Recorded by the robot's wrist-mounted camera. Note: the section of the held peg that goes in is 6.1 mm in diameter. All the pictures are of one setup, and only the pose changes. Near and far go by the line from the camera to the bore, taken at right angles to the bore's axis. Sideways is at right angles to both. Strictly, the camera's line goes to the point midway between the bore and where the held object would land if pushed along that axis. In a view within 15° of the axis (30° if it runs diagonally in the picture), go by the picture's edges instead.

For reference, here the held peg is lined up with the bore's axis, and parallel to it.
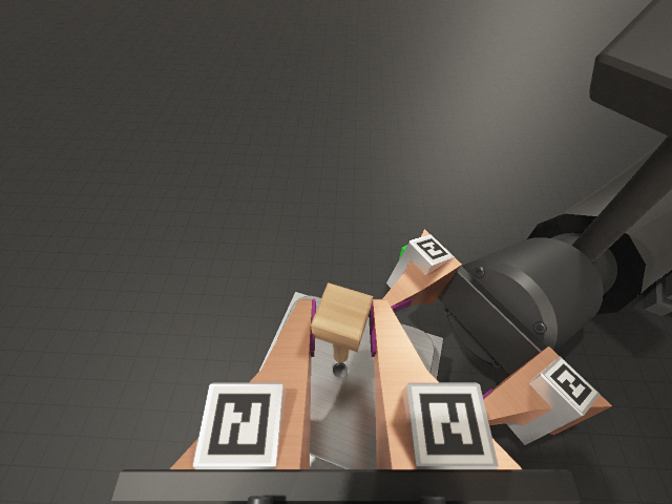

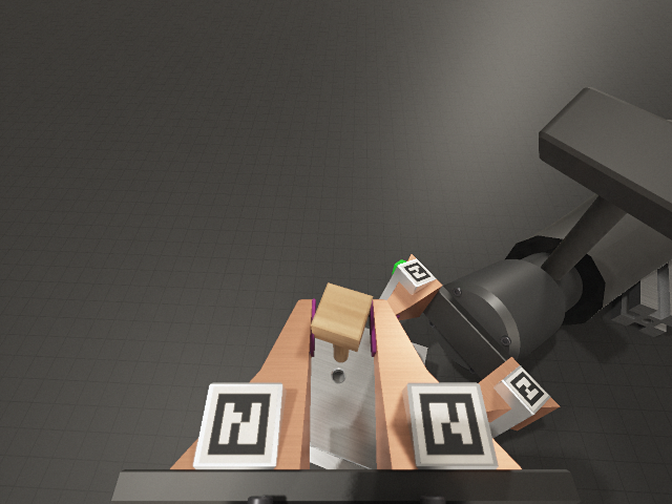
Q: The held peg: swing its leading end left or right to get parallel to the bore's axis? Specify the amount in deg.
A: 0 degrees
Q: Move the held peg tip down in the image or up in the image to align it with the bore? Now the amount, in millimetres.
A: Up, 4 mm
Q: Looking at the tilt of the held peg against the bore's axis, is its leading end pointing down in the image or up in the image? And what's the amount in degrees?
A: 0 degrees
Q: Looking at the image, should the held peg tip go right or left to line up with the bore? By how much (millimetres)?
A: Left, 1 mm
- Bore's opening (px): (338, 375)
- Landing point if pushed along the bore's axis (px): (339, 384)

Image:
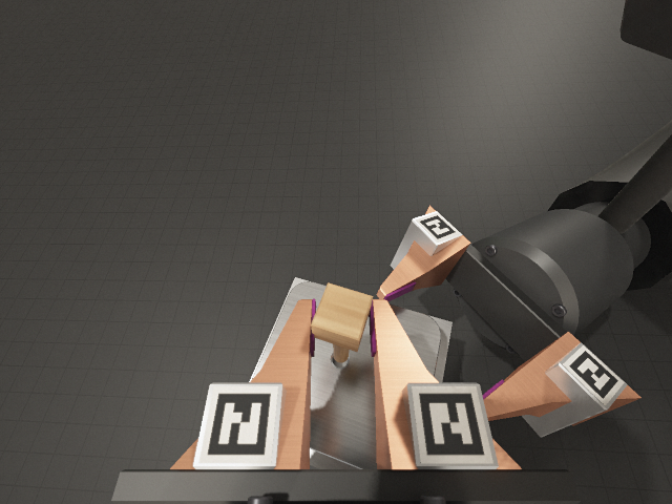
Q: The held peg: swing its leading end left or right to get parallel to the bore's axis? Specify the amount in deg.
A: Right, 4 degrees
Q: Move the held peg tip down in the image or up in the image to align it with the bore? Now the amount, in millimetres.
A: Up, 1 mm
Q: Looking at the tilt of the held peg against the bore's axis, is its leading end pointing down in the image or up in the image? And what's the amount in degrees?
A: Down, 4 degrees
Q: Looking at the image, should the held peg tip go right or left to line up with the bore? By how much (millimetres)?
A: Left, 1 mm
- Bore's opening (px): (340, 359)
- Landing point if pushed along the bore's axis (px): (342, 361)

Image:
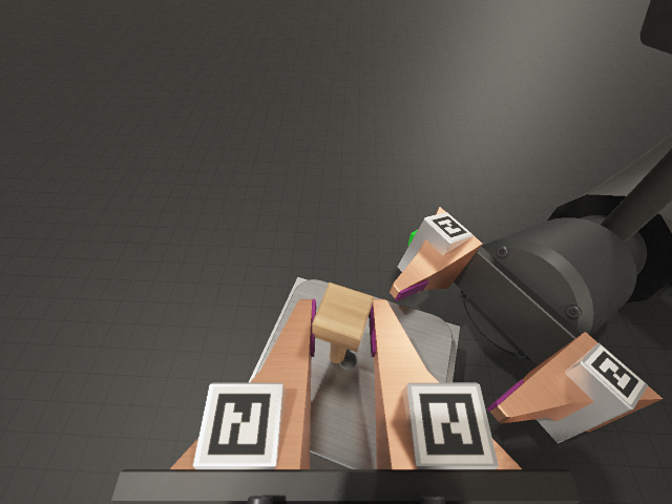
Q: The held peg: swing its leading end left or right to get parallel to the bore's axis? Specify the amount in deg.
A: Right, 3 degrees
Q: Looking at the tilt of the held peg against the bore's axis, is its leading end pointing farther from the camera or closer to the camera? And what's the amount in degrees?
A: Closer, 1 degree
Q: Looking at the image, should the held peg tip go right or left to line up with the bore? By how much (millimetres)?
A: Right, 5 mm
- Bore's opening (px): (348, 359)
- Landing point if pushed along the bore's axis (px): (336, 358)

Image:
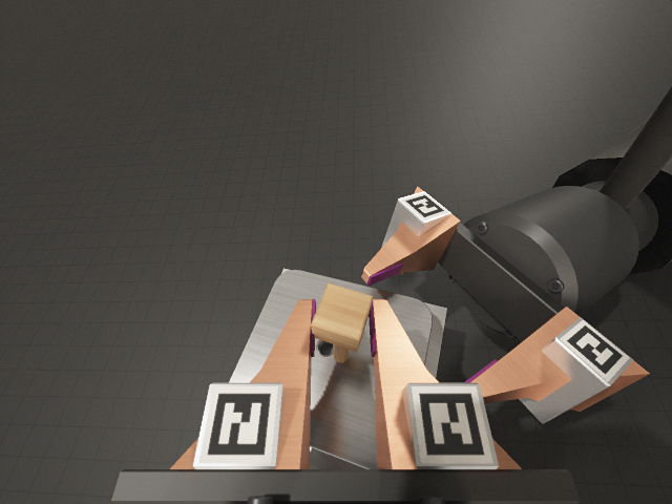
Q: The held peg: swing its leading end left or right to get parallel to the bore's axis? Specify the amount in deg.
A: Right, 7 degrees
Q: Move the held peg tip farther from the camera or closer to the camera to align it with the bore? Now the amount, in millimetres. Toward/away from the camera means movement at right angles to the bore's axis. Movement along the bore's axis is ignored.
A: Farther, 6 mm
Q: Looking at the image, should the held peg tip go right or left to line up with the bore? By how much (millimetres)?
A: Left, 4 mm
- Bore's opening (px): (326, 346)
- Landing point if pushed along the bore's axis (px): (341, 355)

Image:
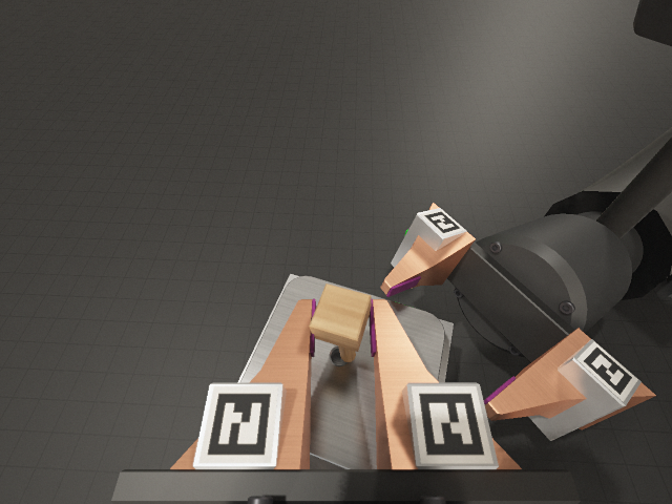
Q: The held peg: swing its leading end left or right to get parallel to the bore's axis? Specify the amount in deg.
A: Left, 5 degrees
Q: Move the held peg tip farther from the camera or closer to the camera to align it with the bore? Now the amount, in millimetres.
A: Closer, 1 mm
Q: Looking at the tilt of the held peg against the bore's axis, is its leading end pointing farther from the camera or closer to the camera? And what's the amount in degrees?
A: Farther, 1 degree
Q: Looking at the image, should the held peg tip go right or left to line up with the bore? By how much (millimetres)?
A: Left, 3 mm
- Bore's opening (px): (339, 356)
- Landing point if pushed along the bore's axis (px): (348, 355)

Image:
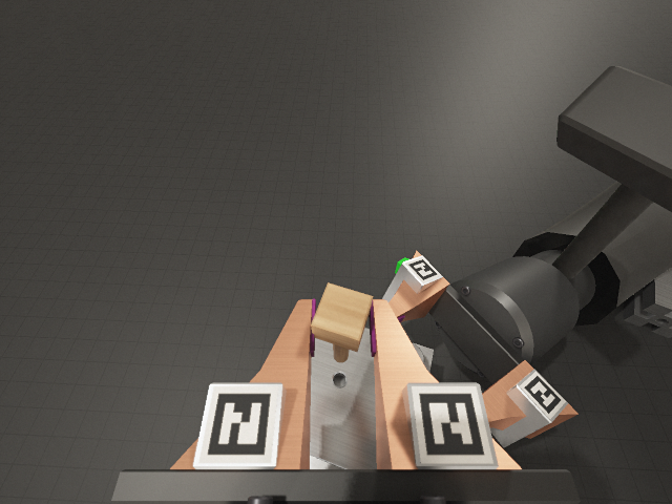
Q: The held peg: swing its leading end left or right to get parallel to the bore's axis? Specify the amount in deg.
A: 0 degrees
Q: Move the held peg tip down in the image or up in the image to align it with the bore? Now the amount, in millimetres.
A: 0 mm
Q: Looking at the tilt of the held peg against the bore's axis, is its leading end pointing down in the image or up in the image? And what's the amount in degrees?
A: 0 degrees
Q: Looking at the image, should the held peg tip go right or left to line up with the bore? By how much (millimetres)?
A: 0 mm
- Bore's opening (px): (339, 379)
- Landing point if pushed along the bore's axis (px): (339, 379)
